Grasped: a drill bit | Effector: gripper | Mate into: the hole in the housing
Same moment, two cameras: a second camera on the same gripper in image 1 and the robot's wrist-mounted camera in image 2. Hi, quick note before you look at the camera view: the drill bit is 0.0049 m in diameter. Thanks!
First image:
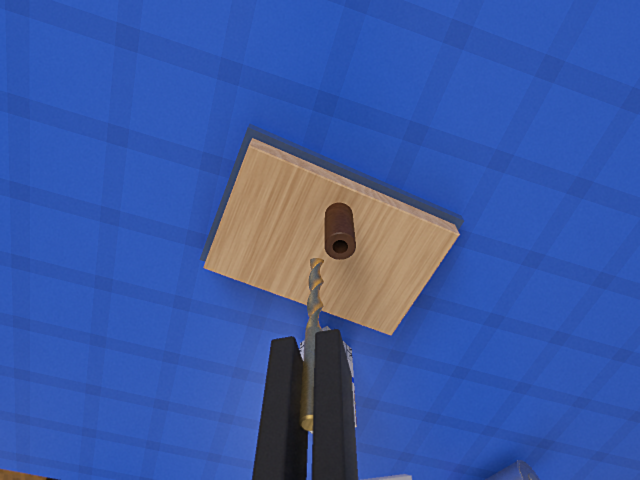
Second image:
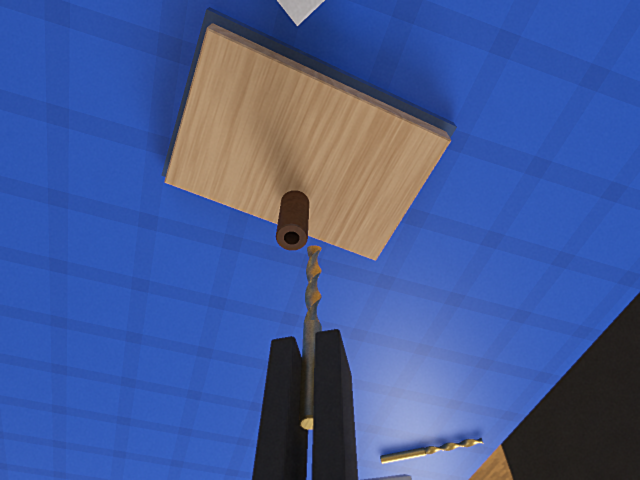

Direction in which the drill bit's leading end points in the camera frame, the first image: [0.00, -0.50, 0.86]
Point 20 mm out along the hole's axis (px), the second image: (288, 273)
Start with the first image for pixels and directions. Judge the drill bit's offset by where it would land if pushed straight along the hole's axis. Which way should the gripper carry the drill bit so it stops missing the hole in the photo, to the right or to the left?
It should carry it to the right.
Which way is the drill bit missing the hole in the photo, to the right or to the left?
It's missing it to the left.
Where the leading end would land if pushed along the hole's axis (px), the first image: (317, 249)
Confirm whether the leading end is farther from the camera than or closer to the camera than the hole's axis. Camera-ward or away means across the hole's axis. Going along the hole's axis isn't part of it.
Farther
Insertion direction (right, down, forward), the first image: [0.00, -0.50, 0.86]
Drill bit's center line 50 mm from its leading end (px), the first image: (312, 368)
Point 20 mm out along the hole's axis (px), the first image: (341, 278)
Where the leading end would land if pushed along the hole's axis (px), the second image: (314, 235)
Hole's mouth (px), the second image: (291, 238)
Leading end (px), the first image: (317, 260)
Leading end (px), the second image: (314, 248)
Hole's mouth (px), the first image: (340, 246)
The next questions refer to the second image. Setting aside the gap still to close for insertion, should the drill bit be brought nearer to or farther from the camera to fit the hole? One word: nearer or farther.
farther
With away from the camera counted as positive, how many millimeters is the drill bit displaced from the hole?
-1.6 mm
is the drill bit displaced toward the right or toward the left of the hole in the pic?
toward the right
